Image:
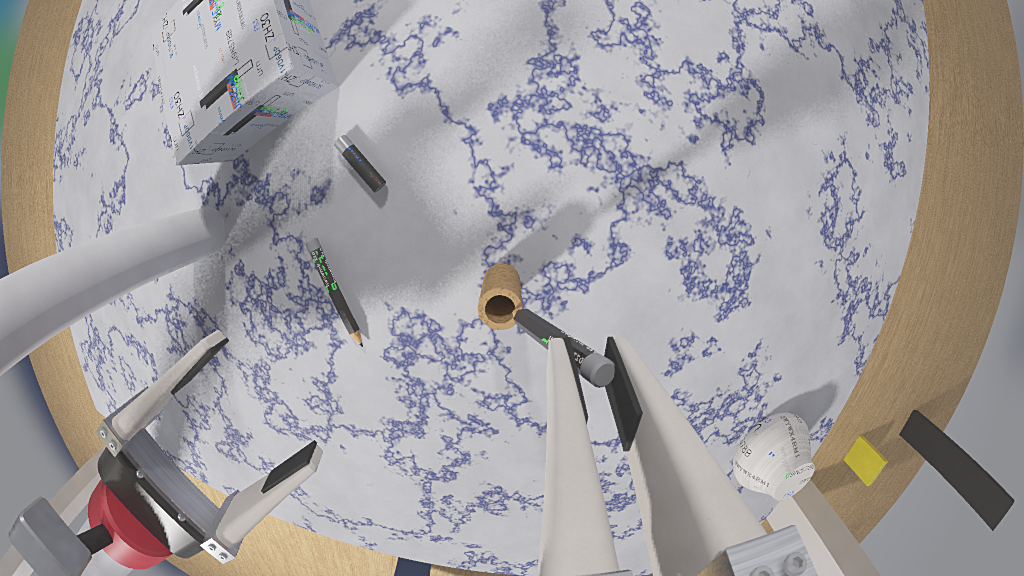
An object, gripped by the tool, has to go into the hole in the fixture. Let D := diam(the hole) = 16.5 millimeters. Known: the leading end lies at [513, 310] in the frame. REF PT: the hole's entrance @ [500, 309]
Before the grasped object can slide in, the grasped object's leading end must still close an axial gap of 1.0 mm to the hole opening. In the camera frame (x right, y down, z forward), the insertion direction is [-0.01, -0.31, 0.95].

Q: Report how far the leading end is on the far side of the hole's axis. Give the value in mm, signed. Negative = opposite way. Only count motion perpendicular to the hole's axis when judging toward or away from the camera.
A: 0.3
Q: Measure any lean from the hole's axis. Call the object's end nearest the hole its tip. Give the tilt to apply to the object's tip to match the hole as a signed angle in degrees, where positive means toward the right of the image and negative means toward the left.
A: +20°
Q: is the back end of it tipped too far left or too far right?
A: right
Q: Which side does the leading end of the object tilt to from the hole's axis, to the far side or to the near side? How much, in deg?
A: 7° to the far side
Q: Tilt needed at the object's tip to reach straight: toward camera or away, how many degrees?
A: Toward, 7°
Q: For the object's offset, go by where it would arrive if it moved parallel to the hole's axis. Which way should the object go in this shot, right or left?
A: It should go left.
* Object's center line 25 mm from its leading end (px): [531, 323]
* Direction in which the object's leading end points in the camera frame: [-0.35, -0.19, 0.92]
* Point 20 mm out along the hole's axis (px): [499, 324]
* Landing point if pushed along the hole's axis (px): [513, 310]
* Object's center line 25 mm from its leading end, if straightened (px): [513, 330]
